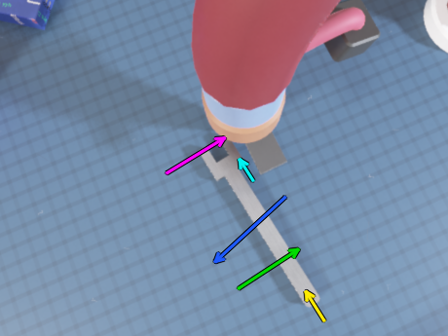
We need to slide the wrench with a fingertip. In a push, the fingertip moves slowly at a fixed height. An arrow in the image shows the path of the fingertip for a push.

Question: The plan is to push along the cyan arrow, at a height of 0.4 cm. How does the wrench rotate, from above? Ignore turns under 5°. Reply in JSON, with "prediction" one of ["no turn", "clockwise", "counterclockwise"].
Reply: {"prediction": "no turn"}
